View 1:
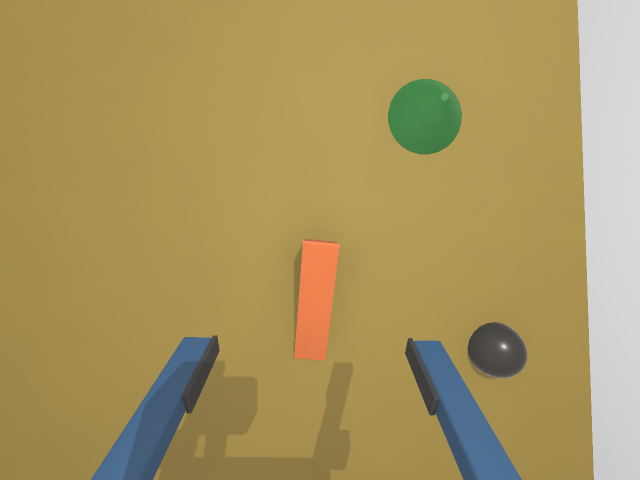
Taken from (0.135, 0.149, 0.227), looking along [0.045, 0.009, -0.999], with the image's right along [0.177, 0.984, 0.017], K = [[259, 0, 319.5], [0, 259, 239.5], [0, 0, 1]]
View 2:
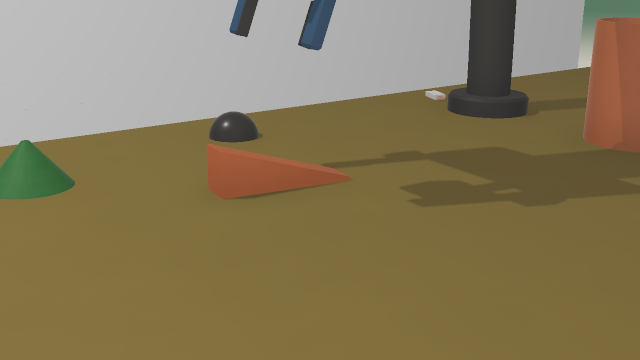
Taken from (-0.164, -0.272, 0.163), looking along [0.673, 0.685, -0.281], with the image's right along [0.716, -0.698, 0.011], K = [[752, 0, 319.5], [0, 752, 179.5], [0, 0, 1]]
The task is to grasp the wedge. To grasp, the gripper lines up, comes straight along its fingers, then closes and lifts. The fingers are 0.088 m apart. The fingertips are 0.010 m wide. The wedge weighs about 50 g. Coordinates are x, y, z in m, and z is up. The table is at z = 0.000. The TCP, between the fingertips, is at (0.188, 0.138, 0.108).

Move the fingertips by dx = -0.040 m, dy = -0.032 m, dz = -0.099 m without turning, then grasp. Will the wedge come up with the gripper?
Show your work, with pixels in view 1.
Open fingertips: (216, 252) and (320, 254)
Their height above the table: 0.009 m
Way in: a finger hits the wedge at (336, 270).
Answer: No.
